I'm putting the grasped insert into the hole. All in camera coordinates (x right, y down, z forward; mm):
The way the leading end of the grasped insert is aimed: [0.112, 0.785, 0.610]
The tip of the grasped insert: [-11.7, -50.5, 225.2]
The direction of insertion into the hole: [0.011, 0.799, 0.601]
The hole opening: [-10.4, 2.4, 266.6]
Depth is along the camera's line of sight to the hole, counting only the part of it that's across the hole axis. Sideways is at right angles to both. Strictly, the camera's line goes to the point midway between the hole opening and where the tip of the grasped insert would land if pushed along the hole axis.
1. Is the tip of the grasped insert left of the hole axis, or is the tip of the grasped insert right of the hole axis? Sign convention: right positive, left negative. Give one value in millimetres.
-0.7

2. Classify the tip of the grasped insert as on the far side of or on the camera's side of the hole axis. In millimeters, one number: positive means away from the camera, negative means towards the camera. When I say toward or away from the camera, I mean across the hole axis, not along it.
-1.2

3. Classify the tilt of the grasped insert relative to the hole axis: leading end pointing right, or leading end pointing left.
right

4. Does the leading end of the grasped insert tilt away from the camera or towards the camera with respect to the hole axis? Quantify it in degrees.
1° away
